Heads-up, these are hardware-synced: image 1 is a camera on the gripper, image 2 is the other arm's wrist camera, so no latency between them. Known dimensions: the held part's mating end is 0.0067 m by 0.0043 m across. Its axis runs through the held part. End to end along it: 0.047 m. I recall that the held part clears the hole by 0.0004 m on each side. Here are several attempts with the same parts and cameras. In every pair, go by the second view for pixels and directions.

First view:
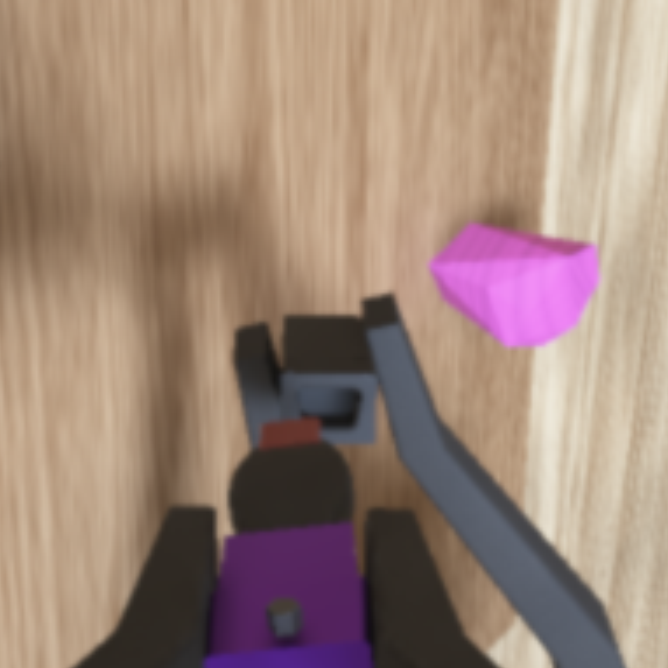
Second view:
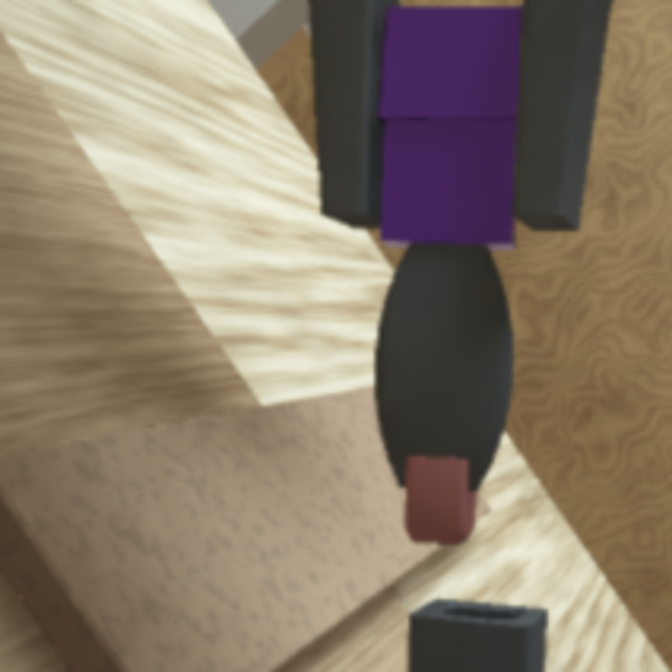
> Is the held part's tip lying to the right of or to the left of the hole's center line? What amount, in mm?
Left, 4.3 mm
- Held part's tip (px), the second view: [436, 541]
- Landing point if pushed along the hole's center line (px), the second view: [434, 608]
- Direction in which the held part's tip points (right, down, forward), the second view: [-0.04, 1.00, 0.09]

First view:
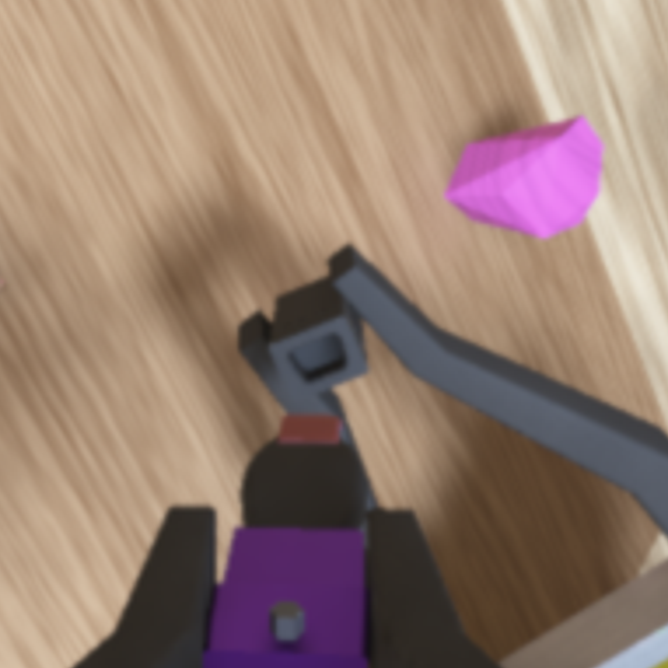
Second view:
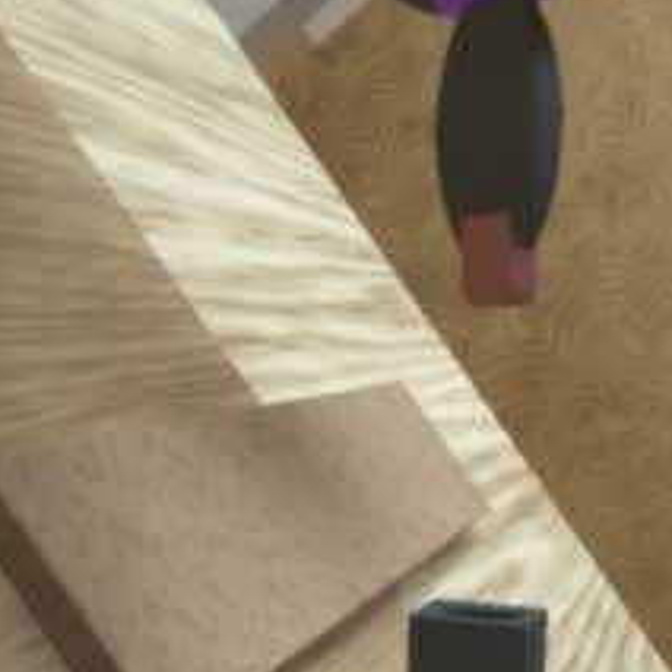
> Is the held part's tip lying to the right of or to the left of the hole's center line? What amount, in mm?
Right, 0.3 mm
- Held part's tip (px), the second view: [496, 305]
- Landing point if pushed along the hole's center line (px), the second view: [483, 607]
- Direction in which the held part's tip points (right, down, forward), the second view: [0.00, 1.00, 0.07]

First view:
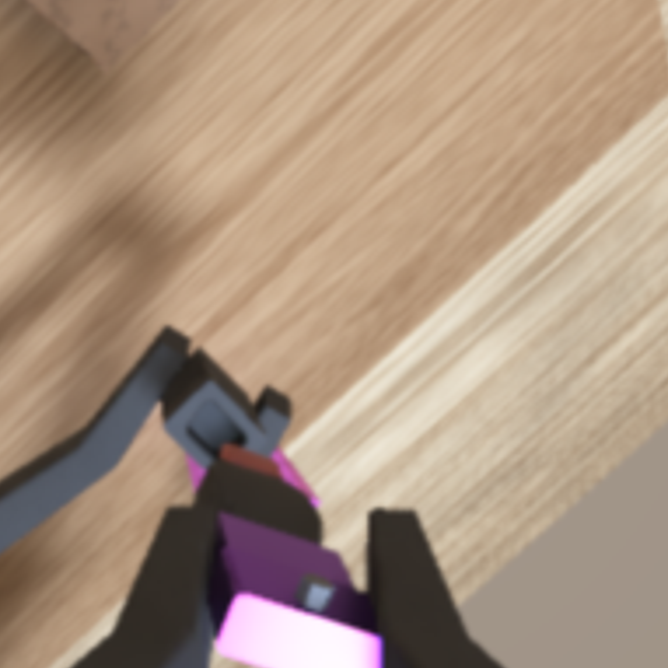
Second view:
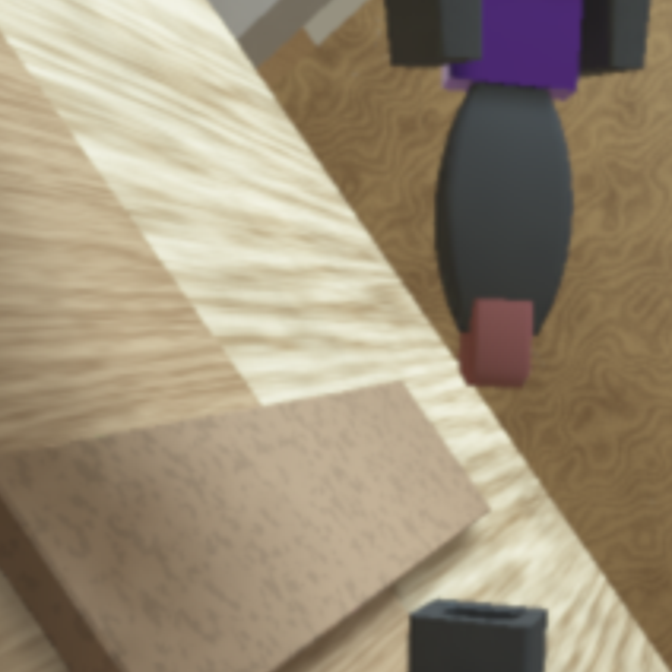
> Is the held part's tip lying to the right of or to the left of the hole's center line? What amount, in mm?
Right, 0.5 mm
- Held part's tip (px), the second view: [495, 387]
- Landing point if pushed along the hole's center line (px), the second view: [485, 606]
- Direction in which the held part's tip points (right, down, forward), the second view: [-0.04, 1.00, 0.09]

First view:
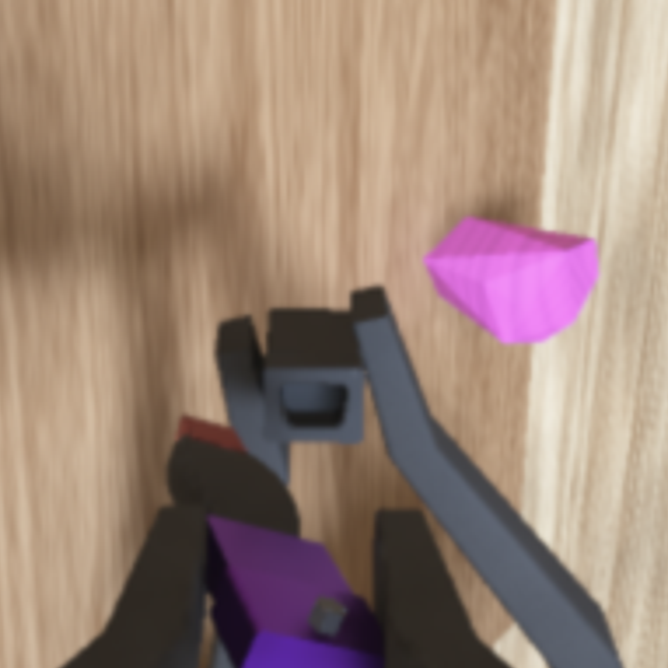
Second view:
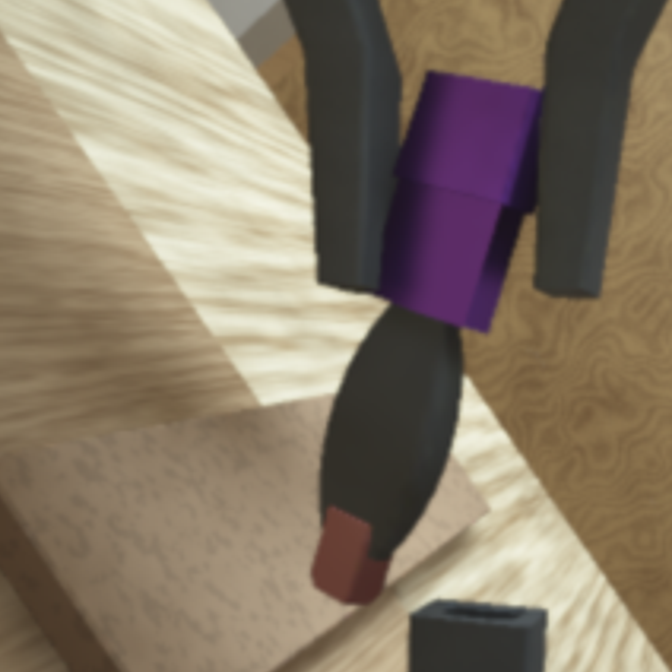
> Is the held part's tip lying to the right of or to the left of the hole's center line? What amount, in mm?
Left, 13.2 mm
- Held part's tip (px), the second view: [339, 595]
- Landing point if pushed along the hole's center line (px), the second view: [339, 605]
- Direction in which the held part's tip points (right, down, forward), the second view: [-0.30, 0.94, 0.16]
